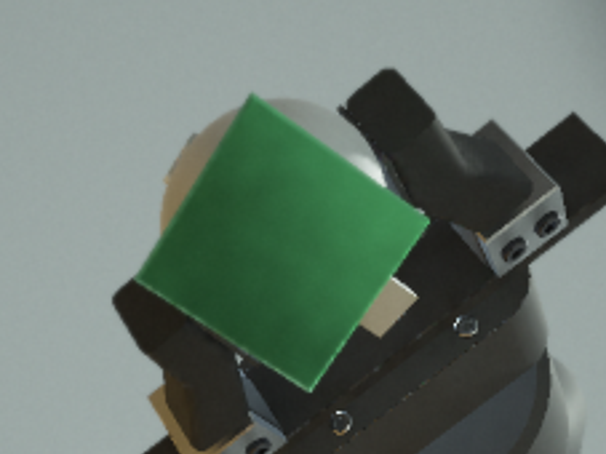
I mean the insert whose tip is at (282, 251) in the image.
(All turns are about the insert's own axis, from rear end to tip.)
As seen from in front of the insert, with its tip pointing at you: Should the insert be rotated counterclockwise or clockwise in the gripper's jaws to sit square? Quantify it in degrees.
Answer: 17.3 degrees clockwise

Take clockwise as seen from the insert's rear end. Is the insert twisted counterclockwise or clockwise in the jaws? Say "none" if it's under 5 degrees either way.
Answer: clockwise

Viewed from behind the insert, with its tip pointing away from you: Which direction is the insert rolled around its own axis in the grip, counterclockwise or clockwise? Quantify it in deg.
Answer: 17.3 degrees clockwise

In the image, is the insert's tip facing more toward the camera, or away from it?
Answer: toward
